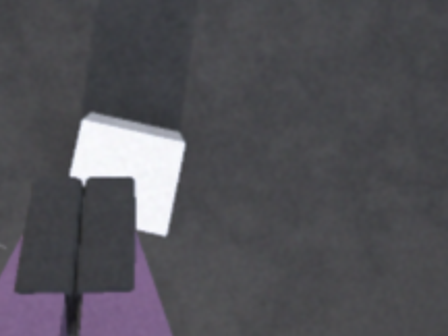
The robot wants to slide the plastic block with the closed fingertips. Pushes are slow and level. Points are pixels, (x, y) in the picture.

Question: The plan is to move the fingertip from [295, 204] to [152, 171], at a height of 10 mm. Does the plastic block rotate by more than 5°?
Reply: No.

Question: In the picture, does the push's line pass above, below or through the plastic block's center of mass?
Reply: Through it

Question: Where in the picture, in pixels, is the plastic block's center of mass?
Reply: [125, 168]

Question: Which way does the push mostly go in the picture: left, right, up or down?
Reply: left
